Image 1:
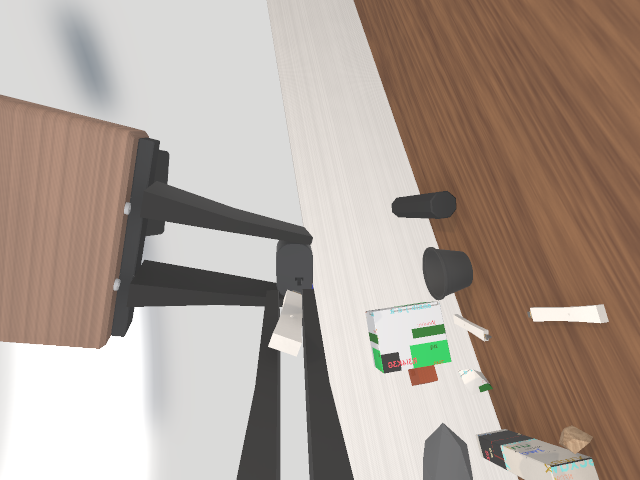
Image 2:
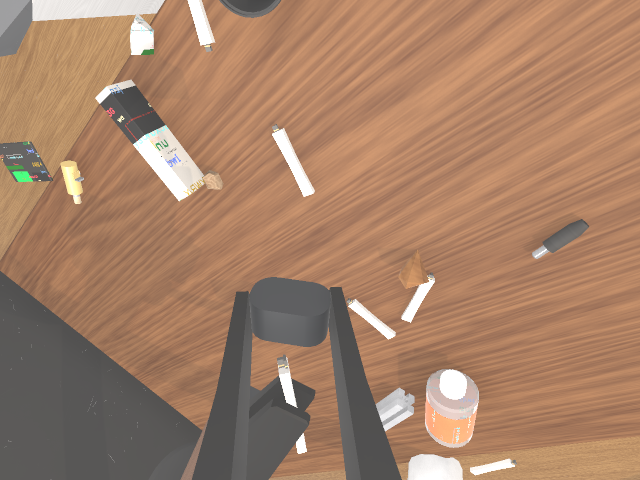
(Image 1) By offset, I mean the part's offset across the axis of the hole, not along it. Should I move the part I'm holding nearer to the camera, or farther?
I should move it farther.
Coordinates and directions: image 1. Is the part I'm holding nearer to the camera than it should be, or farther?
It's nearer than it should be.
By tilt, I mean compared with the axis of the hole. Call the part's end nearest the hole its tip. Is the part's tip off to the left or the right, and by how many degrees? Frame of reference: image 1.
The right, 4°
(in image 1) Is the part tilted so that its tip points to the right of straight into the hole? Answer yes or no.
yes
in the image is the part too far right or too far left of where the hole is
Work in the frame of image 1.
too far left
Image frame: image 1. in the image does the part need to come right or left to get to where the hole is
right
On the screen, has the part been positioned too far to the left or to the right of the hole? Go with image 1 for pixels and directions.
It has been positioned too far to the left.
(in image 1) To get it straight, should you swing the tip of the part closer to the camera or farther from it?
closer
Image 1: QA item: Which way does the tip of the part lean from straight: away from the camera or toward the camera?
The tip leans 12° away from the camera.
